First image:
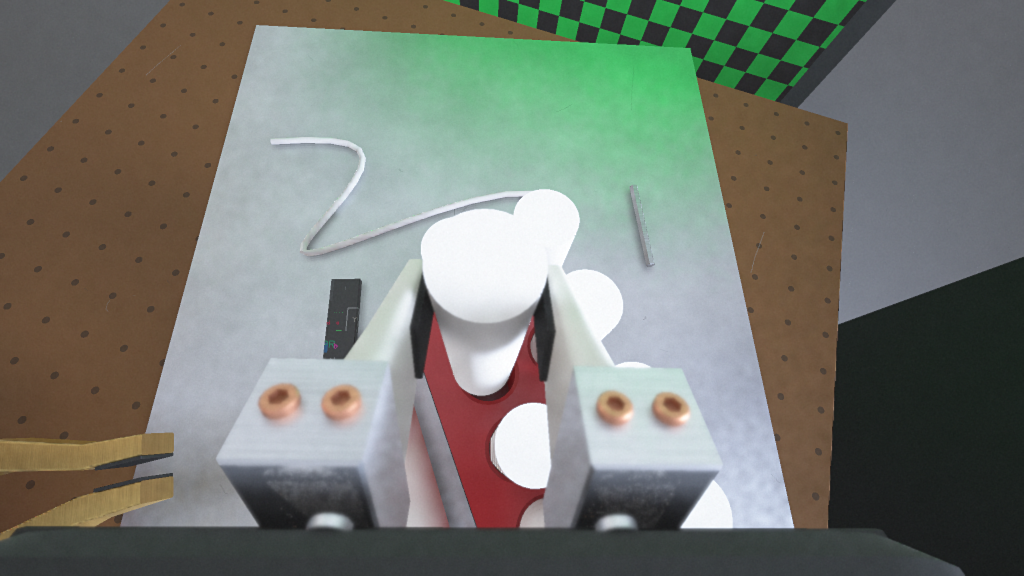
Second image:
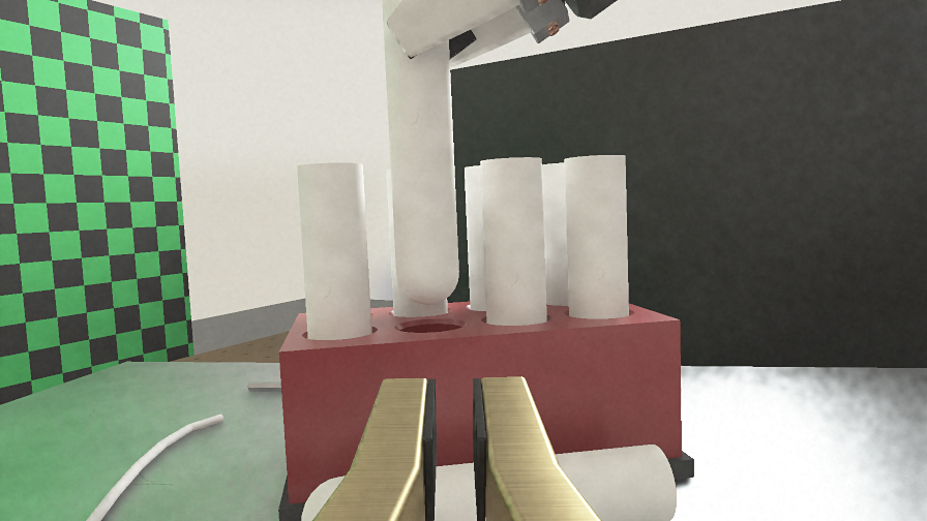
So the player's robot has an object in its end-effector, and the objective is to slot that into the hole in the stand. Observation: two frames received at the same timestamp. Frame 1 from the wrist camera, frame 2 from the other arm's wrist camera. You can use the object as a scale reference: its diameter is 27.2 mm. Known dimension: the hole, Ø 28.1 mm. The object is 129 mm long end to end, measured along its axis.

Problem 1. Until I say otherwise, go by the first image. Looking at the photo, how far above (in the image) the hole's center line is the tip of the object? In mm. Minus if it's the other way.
-1
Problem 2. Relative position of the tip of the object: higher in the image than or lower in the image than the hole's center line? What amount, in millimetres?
Lower, 1 mm
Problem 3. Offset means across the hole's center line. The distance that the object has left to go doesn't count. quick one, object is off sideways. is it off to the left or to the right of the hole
to the left
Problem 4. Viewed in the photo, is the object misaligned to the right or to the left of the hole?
Left
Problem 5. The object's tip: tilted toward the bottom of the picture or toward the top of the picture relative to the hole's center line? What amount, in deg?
0°
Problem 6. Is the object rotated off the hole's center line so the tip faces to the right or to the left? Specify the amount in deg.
0°
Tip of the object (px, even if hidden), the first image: [481, 370]
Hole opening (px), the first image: [488, 372]
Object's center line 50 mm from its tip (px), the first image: [482, 347]
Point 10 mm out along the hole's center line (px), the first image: [488, 369]
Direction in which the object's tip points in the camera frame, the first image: [-0.07, 0.36, 0.93]
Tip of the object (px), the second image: [429, 303]
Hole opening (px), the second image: [430, 325]
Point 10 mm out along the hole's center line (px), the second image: [429, 302]
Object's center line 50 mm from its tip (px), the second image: [423, 188]
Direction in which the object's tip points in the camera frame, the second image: [0.04, 1.00, 0.08]
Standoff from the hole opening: 10 mm
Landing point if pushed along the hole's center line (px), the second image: [430, 326]
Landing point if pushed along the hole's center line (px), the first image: [481, 374]
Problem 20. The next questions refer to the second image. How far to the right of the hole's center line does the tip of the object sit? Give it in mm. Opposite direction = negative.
0
